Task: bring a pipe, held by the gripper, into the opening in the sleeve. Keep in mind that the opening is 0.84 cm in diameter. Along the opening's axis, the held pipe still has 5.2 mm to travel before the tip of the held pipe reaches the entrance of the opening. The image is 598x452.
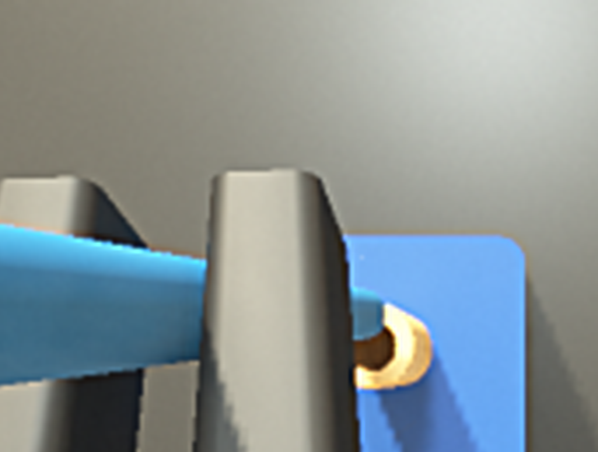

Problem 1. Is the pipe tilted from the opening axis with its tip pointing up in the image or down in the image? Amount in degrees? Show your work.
Tip at [362, 314]
50 mm back along its center line: [298, 312]
If it were straight, that would be at [298, 291]
The difference has a component of 21.2 px down in the image
At about 9.07 px/mm, that's 21.2 / 9.07 = 2.3 mm
Its tail end leans asin(2.3 / 50) = 3° that way, so its tip points up in the image
Answer: up, 3°
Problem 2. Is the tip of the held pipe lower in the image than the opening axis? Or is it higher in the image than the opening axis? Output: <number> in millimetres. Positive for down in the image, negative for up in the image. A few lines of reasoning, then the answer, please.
Tip at [362, 314], opening at [371, 345]
Gap along the axis ≈ 5.2 mm
Pushed straight in, it lands at [366, 315]
Its miss has a component of 29.7 px up in the image
Scale that way ≈ 6.33 px/mm
Offset = 29.7 / 6.33 = 4.7 mm
Answer: -4.7
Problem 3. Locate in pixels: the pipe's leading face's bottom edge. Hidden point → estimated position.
[361, 338]
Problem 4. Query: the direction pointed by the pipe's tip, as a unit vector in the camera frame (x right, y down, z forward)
[-0.02, 0.03, 1.00]
